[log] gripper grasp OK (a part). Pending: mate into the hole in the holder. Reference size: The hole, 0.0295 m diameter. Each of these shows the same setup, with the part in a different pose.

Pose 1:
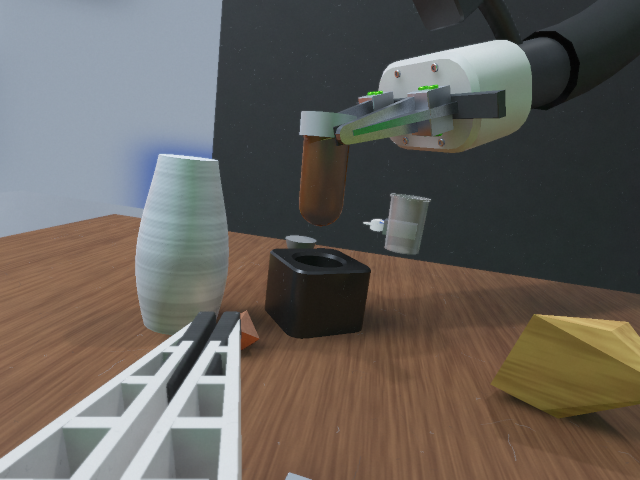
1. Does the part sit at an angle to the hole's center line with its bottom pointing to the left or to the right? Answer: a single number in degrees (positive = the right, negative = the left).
+2

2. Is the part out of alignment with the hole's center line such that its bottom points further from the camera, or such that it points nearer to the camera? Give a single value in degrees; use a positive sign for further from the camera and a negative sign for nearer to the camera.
+1

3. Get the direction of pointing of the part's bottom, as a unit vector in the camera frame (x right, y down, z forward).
[-0.09, 0.97, 0.23]

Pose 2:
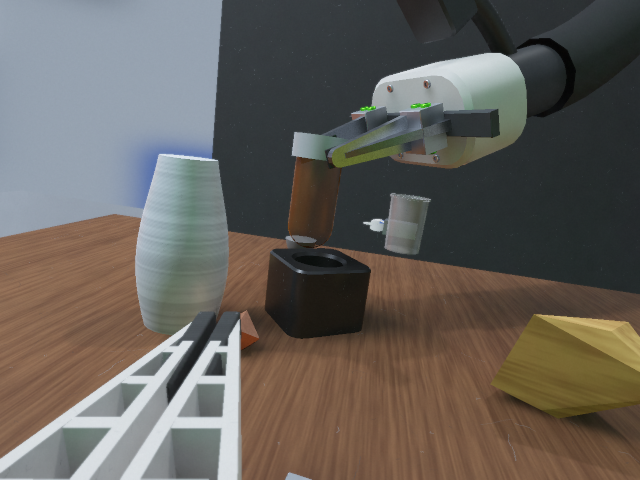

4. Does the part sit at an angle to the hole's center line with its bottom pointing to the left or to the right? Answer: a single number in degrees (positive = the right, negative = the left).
-1

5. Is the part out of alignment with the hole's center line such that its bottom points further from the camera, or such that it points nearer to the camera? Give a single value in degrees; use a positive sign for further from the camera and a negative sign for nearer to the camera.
0

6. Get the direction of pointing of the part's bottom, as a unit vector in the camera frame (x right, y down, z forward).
[-0.14, 0.97, 0.21]
